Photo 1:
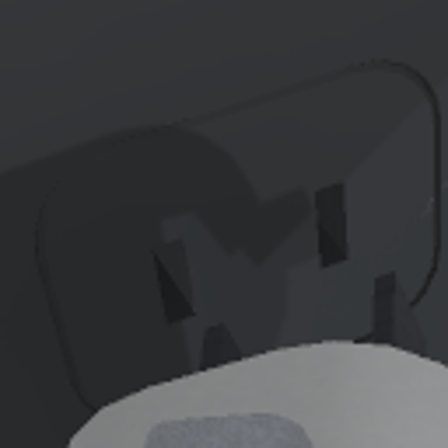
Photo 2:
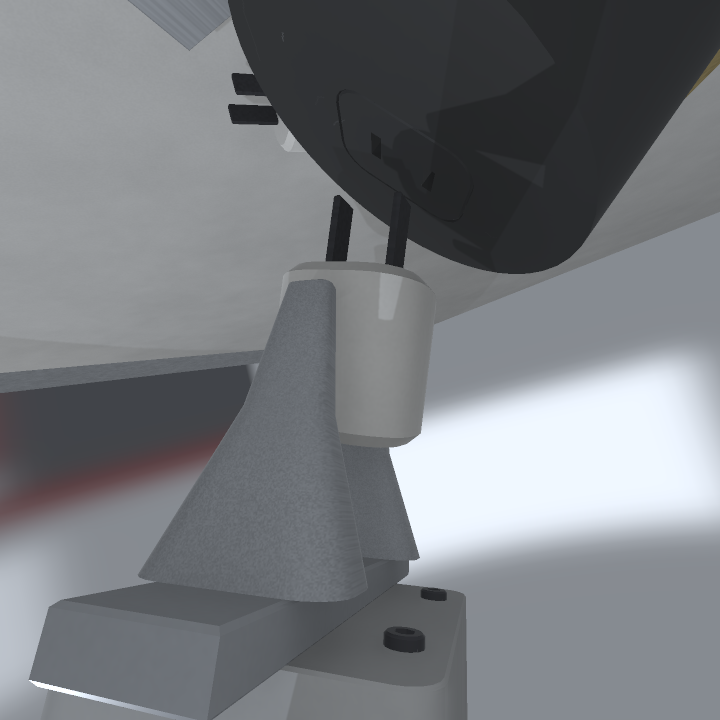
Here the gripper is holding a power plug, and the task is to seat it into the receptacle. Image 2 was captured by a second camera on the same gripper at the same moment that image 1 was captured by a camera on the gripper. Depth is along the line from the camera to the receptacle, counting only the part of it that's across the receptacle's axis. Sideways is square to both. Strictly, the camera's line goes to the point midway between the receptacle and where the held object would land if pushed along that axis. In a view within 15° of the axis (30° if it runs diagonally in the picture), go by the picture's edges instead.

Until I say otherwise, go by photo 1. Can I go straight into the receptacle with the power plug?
No. Swing the power plug's rear end 25 degrees to the right and 15 degrees away from the viewer, pivoting on its tip. Turn it 19 degrees clockwise, as seen from its rear end. Then slide it straight in.

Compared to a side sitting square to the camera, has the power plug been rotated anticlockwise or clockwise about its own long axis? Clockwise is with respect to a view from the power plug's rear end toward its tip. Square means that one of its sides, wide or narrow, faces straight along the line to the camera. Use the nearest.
anticlockwise
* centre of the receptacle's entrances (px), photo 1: [254, 254]
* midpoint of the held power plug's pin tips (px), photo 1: [316, 331]
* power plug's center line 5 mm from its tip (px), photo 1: [313, 379]
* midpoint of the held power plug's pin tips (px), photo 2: [372, 199]
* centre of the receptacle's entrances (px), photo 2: [401, 163]
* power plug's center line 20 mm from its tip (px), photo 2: [360, 298]
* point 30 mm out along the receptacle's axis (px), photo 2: [313, 282]
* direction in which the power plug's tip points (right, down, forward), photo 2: [0.13, -0.99, 0.05]
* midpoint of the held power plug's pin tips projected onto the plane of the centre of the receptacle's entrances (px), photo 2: [400, 162]
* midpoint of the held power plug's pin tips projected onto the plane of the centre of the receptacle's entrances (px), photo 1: [258, 252]
